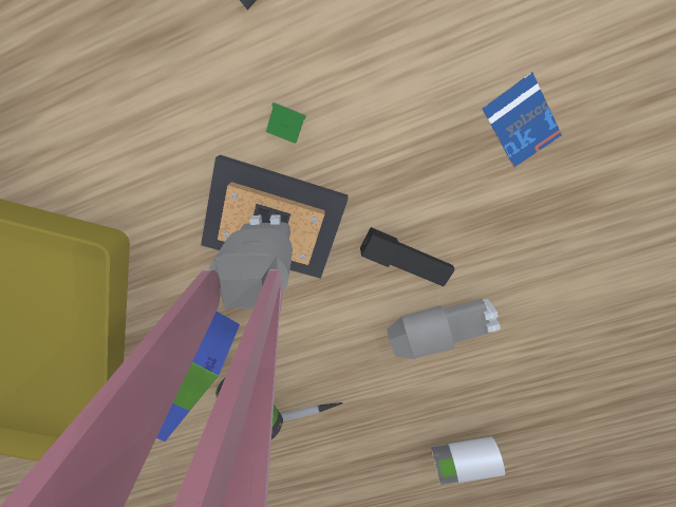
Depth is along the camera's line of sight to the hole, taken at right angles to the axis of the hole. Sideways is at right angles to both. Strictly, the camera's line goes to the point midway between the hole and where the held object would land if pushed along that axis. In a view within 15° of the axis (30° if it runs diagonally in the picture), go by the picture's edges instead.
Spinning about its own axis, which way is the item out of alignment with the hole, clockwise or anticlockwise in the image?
It's out anticlockwise.
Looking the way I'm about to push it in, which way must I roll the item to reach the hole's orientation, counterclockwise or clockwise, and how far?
Clockwise, 18°.
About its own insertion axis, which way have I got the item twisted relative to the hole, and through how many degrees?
Counterclockwise, through 18 degrees.
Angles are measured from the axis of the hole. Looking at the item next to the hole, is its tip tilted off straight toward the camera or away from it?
Its tip is tilted off away from the camera.
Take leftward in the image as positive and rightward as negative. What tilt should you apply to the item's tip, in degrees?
-2°
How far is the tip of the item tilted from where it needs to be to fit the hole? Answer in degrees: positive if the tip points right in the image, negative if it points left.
-2°
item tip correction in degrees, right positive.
2
